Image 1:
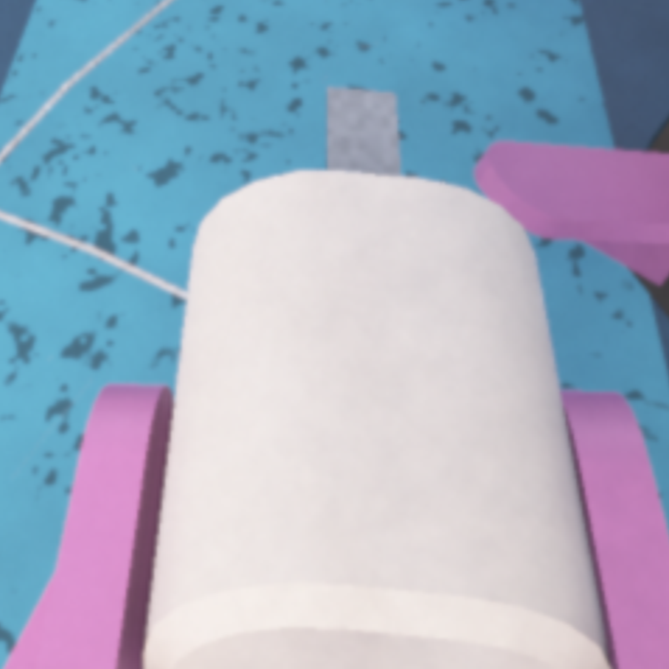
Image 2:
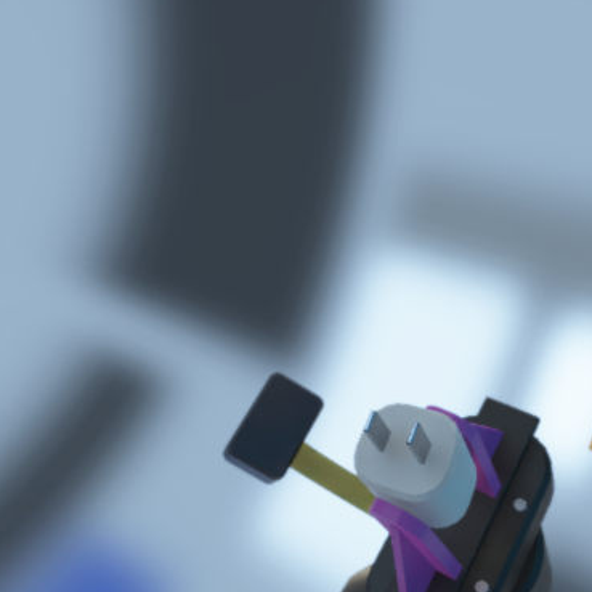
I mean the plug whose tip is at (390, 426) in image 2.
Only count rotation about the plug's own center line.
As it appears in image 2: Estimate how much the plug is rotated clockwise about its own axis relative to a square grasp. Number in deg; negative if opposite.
-8.1
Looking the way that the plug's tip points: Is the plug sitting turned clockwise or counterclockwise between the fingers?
clockwise
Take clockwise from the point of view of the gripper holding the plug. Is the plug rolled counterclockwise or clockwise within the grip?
clockwise
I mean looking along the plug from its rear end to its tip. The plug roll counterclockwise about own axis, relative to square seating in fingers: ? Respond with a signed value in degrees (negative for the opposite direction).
-8.1
